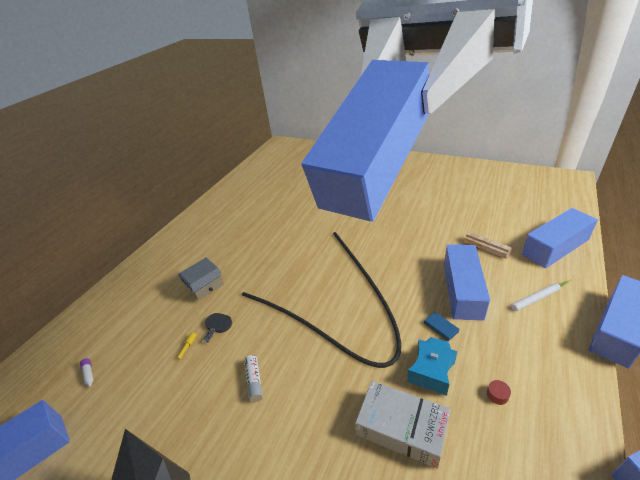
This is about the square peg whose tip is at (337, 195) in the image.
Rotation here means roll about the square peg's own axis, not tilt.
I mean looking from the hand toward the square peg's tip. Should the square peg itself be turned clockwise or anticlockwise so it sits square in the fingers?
clockwise
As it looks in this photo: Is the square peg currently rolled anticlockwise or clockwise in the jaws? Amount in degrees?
clockwise, 4.1 degrees
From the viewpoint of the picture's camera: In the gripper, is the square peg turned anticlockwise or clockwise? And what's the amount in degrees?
clockwise, 4.1 degrees
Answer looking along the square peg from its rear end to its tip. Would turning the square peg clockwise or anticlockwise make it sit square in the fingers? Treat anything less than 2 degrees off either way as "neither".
clockwise
